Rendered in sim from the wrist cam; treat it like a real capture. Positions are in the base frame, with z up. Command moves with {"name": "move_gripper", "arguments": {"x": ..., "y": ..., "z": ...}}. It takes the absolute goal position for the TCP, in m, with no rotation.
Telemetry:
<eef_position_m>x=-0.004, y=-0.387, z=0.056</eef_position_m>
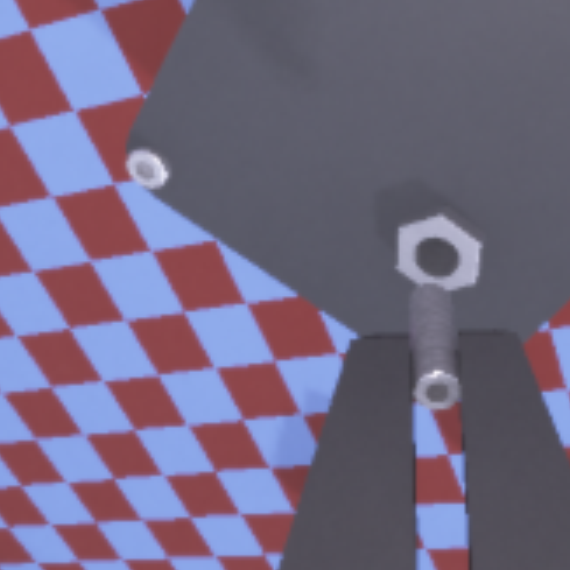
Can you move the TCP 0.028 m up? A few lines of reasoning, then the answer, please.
Now at x=-0.004, y=-0.387, z=0.056
Move by x=0.000, y=0.000, z=0.028
x: -0.004 + 0.000 = -0.004
y: -0.387 + 0.000 = -0.387
z: 0.056 + 0.028 = 0.084
So: {"name": "move_gripper", "arguments": {"x": -0.004, "y": -0.387, "z": 0.084}}

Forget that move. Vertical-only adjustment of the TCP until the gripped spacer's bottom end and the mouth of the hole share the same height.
{"name": "move_gripper", "arguments": {"x": -0.004, "y": -0.387, "z": 0.040}}
